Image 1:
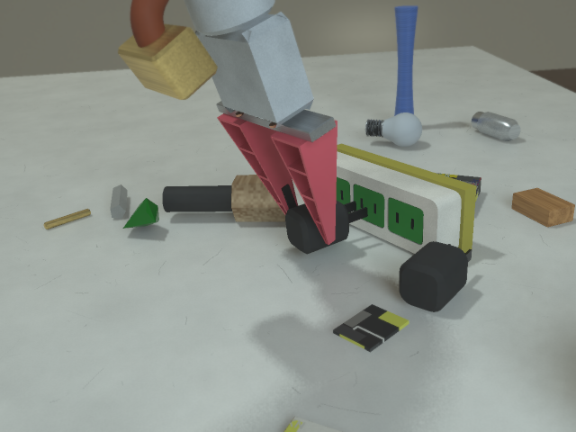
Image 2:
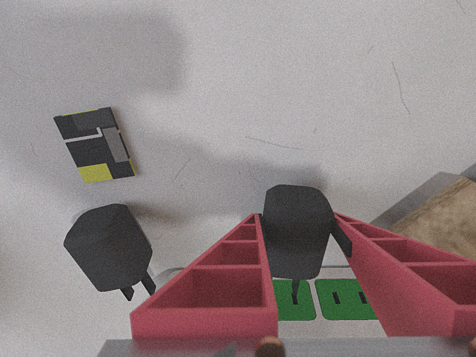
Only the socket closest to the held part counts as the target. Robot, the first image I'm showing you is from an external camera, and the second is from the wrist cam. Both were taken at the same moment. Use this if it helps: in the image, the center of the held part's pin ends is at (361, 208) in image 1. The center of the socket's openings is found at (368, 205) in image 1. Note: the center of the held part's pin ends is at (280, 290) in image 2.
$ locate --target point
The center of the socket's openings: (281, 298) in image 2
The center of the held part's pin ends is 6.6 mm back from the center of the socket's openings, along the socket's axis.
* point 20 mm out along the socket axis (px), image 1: (345, 214)
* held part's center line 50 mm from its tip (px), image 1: (295, 232)
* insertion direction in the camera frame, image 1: [0.81, -0.28, 0.52]
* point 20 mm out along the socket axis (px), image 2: (283, 269)
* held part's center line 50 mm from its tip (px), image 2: (299, 199)
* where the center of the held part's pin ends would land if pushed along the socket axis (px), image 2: (280, 299)
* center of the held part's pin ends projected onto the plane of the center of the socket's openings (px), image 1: (369, 205)
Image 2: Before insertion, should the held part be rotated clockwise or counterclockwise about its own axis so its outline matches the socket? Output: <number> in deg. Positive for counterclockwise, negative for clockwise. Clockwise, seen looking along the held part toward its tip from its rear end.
0.0
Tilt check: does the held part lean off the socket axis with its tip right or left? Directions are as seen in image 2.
left
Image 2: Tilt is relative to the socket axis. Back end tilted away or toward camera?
away
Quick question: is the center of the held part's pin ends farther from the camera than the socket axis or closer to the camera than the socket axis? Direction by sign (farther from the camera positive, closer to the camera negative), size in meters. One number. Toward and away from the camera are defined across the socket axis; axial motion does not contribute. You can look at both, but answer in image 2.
-0.0006
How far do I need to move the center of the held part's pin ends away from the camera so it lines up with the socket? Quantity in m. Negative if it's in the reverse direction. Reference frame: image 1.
0.0009
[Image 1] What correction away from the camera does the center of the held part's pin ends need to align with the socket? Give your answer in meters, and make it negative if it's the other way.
0.0009
